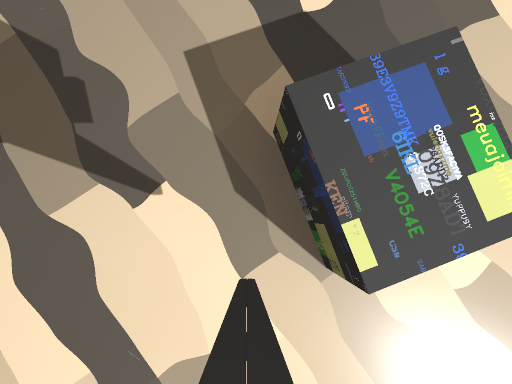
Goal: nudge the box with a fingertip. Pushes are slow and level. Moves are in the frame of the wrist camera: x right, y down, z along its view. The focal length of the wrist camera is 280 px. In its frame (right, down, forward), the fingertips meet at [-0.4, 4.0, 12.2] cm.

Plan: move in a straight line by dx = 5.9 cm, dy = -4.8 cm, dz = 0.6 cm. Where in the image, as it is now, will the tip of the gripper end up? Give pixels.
[376, 175]

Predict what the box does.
It slides along with almost no turn.

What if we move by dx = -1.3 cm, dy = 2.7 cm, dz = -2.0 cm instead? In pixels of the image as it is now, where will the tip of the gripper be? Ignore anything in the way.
[210, 373]

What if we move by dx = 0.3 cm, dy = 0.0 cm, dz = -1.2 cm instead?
[252, 292]

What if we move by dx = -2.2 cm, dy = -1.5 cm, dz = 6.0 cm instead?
[215, 229]

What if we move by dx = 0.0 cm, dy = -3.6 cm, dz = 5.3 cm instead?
[249, 198]
